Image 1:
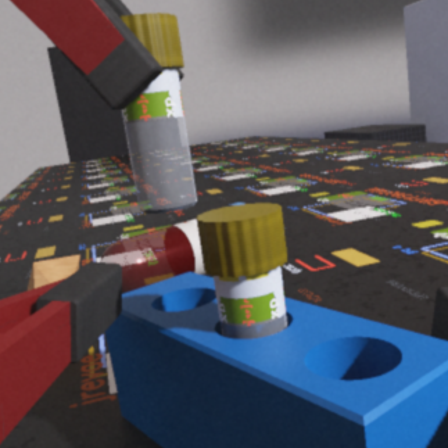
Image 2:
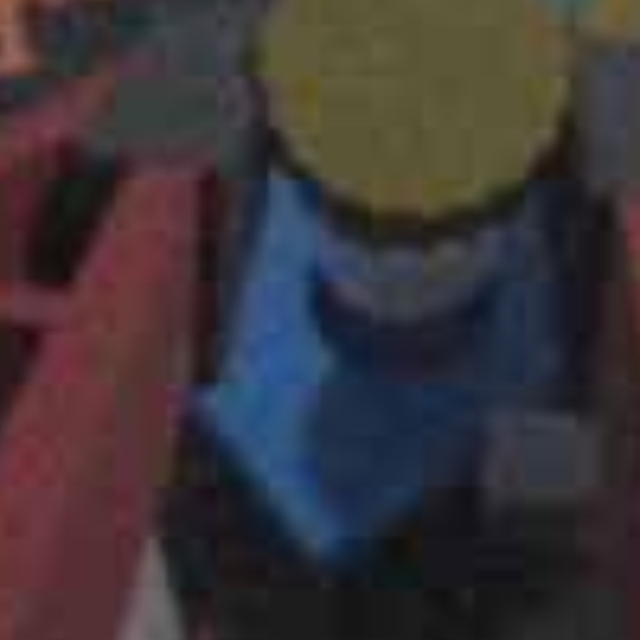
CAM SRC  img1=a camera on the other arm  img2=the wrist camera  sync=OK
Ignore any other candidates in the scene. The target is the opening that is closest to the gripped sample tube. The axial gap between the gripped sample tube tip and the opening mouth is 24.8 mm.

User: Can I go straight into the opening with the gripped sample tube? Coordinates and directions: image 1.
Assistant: Yes. It's lined up and straight, so guide it straight in.
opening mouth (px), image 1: (184, 298)
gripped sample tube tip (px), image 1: (168, 207)
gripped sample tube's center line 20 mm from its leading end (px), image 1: (155, 128)
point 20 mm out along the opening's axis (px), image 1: (172, 225)
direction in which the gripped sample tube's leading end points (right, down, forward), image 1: [0.13, 0.97, 0.22]
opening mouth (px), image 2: (402, 285)
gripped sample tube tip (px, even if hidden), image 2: (404, 229)
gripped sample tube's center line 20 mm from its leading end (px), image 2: (409, 167)
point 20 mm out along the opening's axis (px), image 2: (405, 238)
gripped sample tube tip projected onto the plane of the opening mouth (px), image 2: (400, 288)
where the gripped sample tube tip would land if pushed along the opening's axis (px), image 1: (183, 298)
